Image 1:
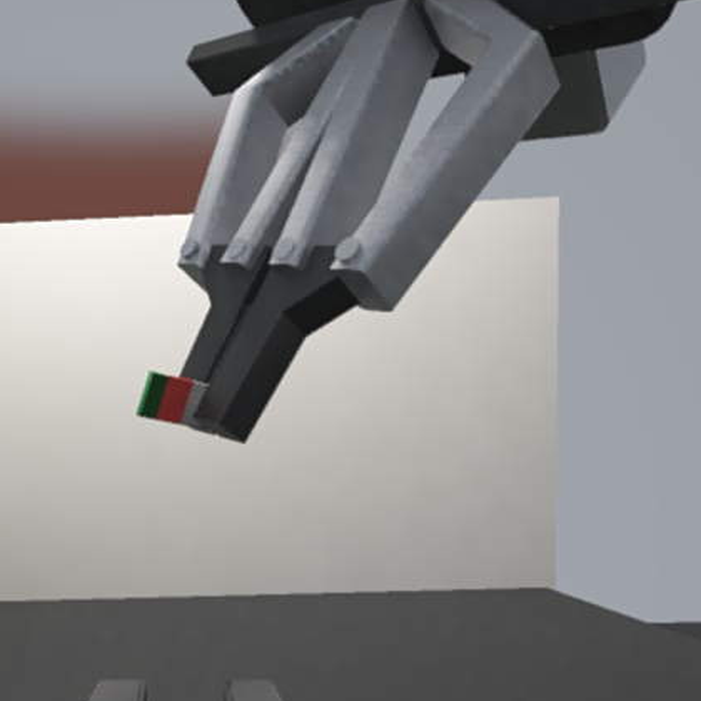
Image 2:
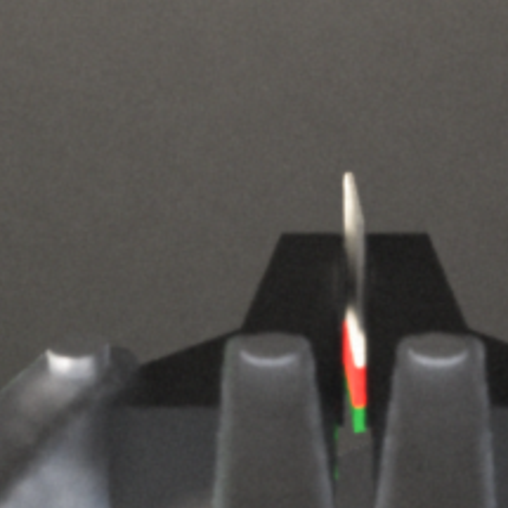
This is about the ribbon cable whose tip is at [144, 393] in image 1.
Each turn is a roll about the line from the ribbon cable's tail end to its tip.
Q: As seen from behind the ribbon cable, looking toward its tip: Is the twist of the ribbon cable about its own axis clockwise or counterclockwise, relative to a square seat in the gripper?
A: counterclockwise
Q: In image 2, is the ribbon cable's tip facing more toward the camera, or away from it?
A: away
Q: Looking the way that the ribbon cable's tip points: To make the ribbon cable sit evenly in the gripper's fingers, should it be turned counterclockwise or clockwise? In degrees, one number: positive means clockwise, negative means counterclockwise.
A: 8
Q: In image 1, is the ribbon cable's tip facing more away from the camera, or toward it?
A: toward
